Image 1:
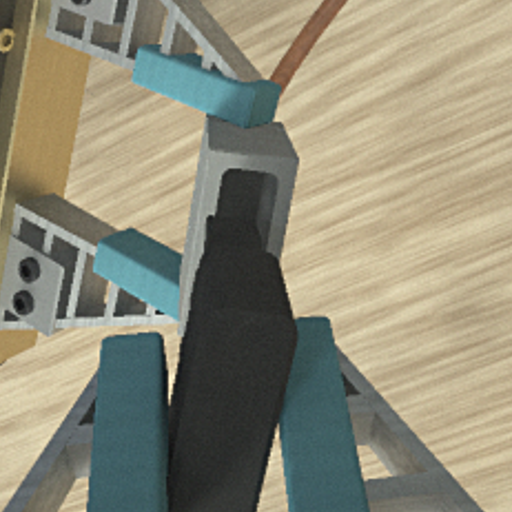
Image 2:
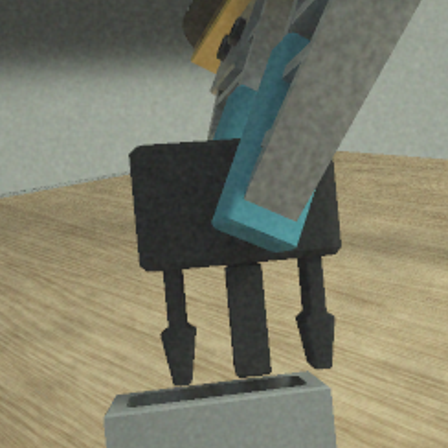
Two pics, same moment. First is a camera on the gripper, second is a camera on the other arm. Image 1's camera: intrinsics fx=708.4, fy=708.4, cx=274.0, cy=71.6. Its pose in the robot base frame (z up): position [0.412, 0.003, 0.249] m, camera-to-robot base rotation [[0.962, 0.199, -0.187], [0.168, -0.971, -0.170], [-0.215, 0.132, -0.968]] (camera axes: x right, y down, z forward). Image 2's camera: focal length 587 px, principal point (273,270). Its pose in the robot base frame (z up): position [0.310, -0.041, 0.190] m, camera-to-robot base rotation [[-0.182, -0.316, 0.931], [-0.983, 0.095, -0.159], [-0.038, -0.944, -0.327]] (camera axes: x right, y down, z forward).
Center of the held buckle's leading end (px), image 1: (217,286)
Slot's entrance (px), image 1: (237,250)
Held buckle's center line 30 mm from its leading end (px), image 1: (225,410)
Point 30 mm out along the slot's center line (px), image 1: (253,358)
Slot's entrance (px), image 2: (217,390)
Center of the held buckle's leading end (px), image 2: (252,372)
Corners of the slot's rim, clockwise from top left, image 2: (130,395), (297,374), (309,384), (124,408)
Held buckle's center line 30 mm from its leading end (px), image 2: (233,176)
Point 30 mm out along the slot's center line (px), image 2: (198,197)
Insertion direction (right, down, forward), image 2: [0.10, 1.00, 0.00]
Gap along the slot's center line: 0.0025 m
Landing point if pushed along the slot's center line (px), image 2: (253,389)
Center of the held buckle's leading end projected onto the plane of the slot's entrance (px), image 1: (216,279)

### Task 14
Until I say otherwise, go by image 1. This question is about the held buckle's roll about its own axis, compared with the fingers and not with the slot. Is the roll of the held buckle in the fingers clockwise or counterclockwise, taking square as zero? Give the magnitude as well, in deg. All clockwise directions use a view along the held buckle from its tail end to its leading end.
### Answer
Clockwise, 15°

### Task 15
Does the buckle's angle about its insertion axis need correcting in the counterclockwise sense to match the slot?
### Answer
Yes.

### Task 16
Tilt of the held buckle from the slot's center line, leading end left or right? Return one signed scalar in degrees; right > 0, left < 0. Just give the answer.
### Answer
0

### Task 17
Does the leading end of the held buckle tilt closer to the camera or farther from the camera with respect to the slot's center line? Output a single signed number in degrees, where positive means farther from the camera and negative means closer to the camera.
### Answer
0

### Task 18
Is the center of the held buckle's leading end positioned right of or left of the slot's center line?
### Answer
Left

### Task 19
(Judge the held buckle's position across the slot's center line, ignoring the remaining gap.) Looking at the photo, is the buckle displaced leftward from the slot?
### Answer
Yes

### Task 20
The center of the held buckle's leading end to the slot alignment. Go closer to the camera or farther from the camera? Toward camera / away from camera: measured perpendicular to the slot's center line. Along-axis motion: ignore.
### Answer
Closer

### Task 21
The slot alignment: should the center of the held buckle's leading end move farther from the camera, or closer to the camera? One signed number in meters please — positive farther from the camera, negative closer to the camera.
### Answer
-0.0046
